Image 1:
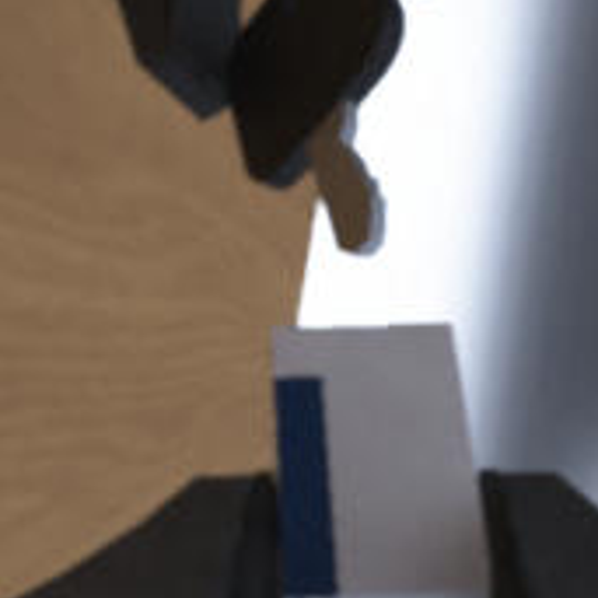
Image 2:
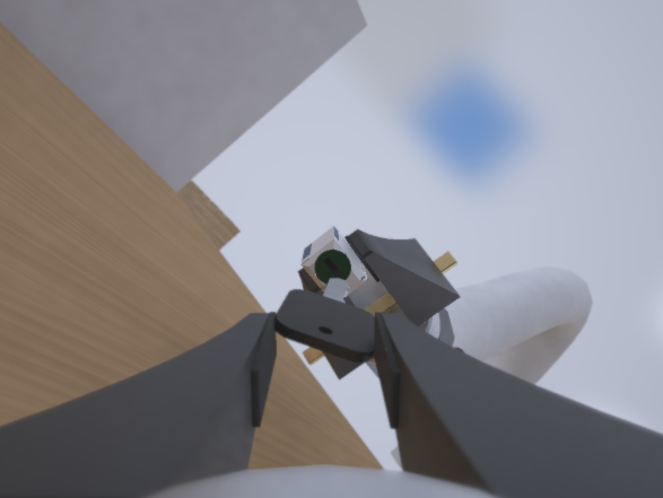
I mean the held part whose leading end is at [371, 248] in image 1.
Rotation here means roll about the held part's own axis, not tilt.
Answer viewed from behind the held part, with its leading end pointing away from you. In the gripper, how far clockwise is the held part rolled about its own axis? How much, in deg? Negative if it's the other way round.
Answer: +17
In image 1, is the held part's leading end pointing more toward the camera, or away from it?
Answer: toward
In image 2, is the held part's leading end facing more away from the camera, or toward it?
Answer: away
